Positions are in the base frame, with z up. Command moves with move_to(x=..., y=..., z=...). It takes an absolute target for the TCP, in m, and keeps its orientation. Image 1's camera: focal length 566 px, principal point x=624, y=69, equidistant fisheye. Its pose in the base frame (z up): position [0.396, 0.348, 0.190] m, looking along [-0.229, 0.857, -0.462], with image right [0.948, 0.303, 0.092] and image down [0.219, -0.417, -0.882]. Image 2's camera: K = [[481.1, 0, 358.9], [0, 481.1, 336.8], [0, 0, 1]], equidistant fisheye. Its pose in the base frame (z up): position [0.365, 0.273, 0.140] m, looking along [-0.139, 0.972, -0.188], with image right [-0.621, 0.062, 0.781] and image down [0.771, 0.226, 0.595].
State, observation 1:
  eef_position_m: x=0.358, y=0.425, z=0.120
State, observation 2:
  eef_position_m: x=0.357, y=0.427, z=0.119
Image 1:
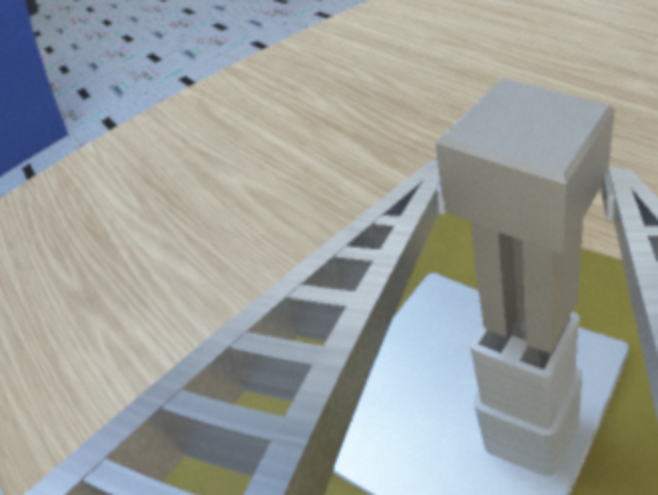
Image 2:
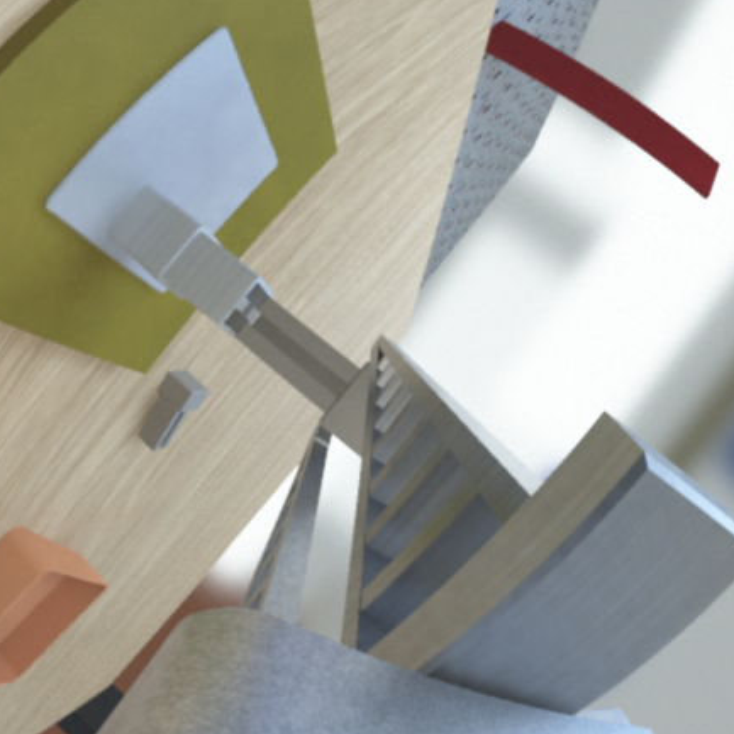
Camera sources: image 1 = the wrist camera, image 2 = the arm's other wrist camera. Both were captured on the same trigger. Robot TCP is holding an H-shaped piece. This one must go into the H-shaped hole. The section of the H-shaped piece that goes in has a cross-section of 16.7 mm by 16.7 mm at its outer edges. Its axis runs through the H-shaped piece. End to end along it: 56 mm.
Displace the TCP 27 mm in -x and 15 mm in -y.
move_to(x=0.330, y=0.412, z=0.119)
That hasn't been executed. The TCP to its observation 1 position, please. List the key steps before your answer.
Now at x=0.357, y=0.427, z=0.119
Move by x=0.001, y=-0.002, z=0.001
x: 0.357 + 0.001 = 0.358
y: 0.427 - 0.002 = 0.425
z: 0.119 + 0.001 = 0.120
Final answer: move_to(x=0.358, y=0.425, z=0.120)
